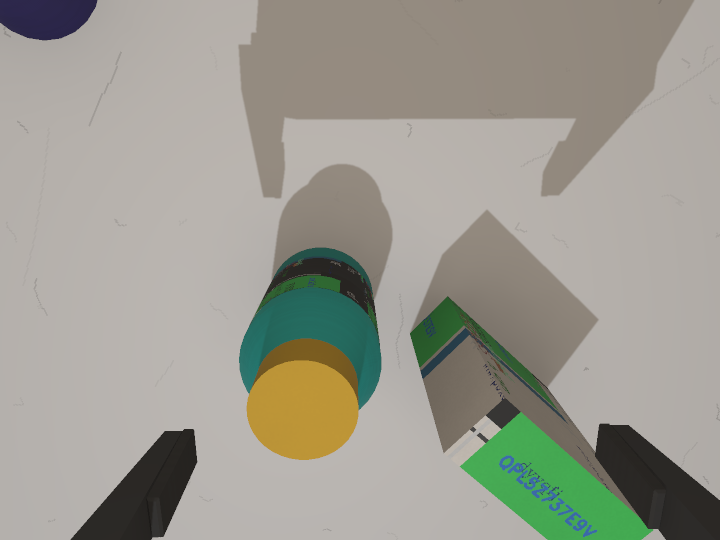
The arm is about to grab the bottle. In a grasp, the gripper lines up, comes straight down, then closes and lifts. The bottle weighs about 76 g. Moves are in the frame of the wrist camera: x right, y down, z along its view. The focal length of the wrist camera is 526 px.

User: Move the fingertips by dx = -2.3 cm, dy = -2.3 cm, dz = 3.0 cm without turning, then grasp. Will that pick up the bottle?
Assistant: No

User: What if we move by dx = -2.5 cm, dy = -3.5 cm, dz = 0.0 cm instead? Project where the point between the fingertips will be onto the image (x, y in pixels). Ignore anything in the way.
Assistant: (287, 286)

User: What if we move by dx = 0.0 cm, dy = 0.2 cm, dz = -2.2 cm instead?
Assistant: (405, 490)

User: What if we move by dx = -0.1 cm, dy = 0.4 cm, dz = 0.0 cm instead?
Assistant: (391, 461)

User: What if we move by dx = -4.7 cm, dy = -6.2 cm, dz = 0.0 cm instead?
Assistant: (190, 164)

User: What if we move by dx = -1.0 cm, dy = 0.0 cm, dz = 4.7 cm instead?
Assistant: (355, 392)

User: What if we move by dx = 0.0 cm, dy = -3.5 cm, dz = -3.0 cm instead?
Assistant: (410, 294)

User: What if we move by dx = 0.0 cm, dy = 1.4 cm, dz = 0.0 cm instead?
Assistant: (397, 503)
